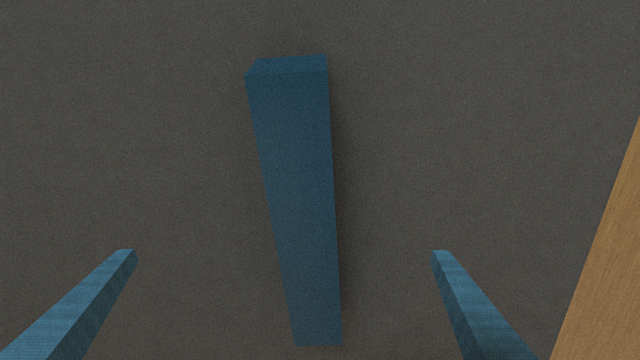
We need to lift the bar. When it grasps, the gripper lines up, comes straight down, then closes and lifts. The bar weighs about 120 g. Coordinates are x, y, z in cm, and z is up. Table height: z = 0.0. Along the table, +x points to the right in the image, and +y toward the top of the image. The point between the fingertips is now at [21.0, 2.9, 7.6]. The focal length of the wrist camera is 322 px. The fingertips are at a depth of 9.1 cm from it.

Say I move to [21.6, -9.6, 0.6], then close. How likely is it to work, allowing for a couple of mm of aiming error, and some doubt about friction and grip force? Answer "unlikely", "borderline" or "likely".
unlikely

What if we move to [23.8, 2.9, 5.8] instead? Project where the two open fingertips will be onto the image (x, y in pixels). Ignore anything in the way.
[248, 216] and [501, 217]
